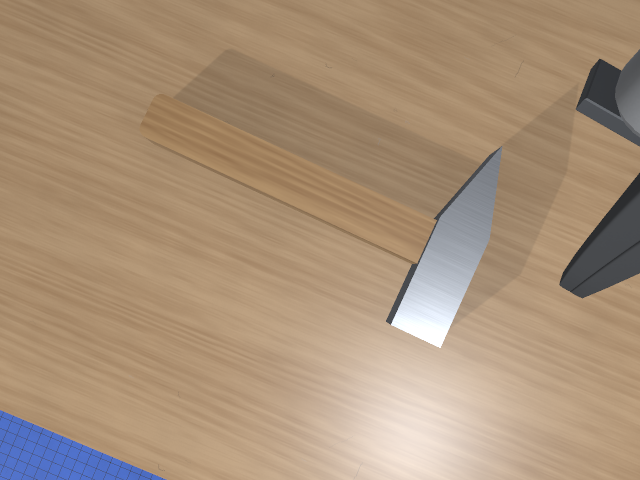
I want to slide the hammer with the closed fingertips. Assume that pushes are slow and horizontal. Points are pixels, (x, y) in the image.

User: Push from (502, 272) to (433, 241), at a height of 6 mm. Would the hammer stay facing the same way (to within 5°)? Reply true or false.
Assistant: false
